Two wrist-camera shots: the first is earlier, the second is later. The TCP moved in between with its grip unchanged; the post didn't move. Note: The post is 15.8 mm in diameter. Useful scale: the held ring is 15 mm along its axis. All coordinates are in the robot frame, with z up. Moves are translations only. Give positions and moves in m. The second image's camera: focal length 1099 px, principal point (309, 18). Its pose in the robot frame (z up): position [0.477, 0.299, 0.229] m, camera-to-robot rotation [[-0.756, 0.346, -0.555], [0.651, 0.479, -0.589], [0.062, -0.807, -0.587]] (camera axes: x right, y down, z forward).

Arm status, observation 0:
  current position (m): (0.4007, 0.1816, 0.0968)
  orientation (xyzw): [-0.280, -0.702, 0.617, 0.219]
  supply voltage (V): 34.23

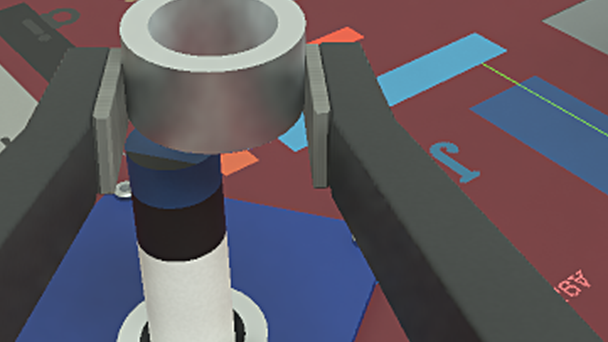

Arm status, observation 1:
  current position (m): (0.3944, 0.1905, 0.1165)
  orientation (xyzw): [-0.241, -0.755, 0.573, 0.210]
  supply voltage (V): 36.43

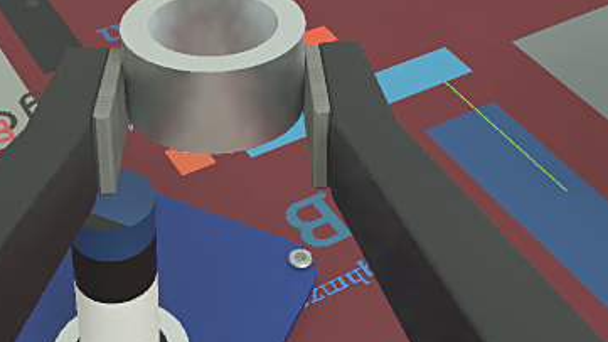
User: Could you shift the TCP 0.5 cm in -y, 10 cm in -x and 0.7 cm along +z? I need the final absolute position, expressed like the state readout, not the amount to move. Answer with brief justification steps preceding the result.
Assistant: Now at (0.3944, 0.1905, 0.1165)
Move by (-0.1000, -0.0050, 0.0070)
x: 0.3944 - 0.1000 = 0.2944
y: 0.1905 - 0.0050 = 0.1855
z: 0.1165 + 0.0070 = 0.1235
Answer: (0.2944, 0.1855, 0.1235)

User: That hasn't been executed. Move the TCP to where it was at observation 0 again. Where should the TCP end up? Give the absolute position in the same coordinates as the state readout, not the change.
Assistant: (0.4007, 0.1816, 0.0968)
